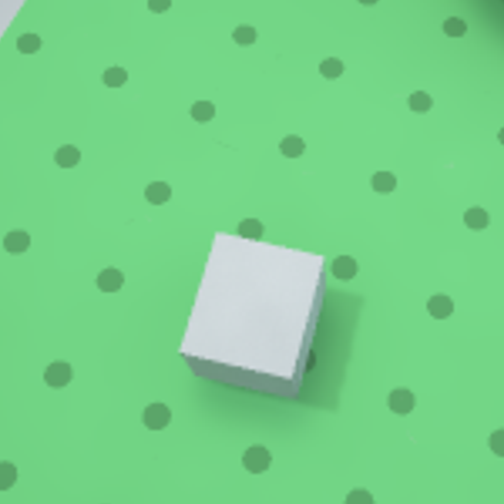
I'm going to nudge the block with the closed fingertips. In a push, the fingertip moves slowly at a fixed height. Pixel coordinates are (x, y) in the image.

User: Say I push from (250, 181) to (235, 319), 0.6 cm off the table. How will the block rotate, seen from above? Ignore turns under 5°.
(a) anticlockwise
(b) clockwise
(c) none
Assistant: a
